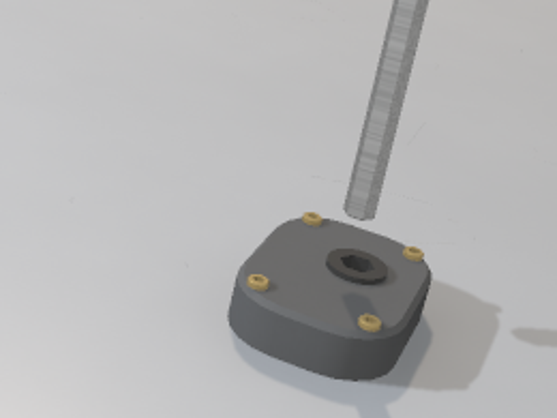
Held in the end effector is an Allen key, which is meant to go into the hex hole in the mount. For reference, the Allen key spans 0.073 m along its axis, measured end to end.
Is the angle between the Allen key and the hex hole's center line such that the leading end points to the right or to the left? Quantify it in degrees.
Right, 1 degree

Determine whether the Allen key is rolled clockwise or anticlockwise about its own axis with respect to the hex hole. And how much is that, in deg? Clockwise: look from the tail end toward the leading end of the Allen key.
Hard to tell from this view: probably between 17 degrees clockwise and 14 degrees anticlockwise. I'd look again from closer, or from another side.

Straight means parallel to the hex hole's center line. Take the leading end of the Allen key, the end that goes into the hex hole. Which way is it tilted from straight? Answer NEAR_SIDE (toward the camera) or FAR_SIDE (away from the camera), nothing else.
NEAR_SIDE

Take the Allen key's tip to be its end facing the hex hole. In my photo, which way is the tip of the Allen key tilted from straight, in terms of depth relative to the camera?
Toward the camera

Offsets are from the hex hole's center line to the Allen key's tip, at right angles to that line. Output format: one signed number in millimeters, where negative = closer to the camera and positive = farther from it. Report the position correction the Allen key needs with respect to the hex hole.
2.5

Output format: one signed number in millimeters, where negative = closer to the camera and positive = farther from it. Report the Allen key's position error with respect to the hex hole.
-2.5

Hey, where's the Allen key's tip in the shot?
[358, 215]

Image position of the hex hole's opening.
[357, 263]

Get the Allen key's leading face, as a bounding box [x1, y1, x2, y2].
[343, 209, 373, 221]

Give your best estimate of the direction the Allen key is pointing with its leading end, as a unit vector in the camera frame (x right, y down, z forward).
[-0.18, 0.93, 0.32]

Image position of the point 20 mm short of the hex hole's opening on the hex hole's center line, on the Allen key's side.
[382, 169]

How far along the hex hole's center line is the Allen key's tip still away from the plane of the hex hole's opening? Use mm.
10.9 mm

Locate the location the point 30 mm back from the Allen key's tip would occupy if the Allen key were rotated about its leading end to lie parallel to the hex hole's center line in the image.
[397, 65]

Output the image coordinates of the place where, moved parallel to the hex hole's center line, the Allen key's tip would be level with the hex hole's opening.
[344, 266]

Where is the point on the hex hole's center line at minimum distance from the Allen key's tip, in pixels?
[371, 213]

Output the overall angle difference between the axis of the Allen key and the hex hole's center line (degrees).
5 degrees
